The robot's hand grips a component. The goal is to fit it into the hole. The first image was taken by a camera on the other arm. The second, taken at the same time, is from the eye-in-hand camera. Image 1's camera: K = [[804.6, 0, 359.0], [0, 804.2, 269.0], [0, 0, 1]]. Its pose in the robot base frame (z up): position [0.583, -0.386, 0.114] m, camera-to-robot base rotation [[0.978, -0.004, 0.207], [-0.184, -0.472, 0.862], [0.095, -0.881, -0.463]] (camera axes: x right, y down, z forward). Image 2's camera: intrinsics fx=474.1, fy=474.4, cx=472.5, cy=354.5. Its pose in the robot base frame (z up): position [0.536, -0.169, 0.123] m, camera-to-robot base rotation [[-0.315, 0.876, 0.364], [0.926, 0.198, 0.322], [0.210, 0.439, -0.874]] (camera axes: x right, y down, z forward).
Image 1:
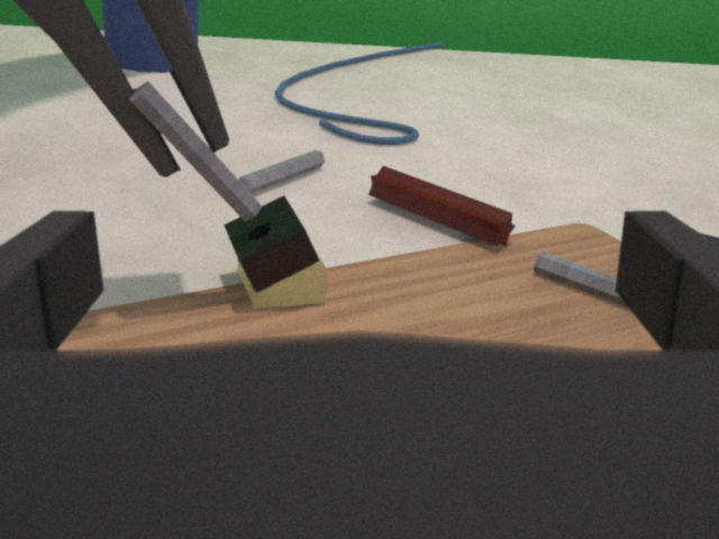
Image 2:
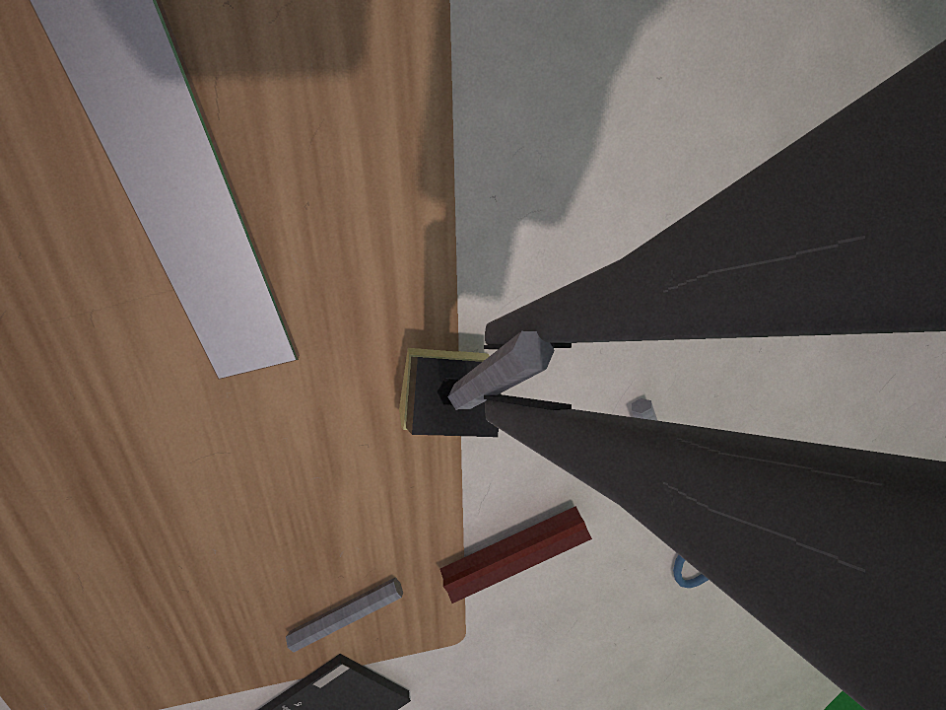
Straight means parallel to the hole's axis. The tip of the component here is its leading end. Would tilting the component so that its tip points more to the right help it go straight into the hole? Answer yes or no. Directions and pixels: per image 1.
no

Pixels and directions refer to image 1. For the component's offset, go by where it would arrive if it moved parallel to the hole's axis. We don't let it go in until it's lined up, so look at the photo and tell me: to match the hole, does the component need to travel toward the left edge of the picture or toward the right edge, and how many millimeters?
Toward the left edge, 0.7 mm

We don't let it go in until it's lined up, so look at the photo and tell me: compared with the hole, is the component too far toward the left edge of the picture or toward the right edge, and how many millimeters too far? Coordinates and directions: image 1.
Toward the right edge, 0.7 mm

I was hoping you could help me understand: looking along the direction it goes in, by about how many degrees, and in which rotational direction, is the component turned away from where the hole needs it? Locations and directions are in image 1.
4.3° counterclockwise

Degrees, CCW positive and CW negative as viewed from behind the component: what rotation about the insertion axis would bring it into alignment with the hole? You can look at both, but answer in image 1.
-4.3°

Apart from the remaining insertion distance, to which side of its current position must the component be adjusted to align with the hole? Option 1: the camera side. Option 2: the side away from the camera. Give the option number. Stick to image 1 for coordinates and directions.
1

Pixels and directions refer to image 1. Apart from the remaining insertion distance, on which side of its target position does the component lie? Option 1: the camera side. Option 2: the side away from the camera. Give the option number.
2
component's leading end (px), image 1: (251, 211)
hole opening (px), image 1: (259, 231)
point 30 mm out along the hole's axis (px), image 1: (224, 162)
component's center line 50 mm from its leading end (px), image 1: (156, 108)
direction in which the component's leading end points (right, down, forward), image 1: [0.54, 0.63, 0.56]
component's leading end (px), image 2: (462, 396)
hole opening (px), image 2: (452, 392)
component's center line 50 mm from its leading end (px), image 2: (520, 359)
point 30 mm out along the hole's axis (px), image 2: (477, 400)
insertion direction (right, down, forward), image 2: [-0.27, 0.00, 0.96]
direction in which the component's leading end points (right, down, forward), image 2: [-0.28, 0.25, 0.93]
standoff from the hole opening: 7.9 mm
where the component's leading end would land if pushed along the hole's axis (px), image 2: (456, 394)
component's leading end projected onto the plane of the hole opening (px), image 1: (260, 228)

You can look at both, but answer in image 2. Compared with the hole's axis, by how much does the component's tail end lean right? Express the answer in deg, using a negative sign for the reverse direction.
1.3

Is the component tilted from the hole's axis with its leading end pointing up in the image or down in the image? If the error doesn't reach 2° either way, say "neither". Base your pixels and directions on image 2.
down

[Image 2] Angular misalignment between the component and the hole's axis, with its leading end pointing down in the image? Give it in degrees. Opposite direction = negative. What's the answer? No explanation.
14.5
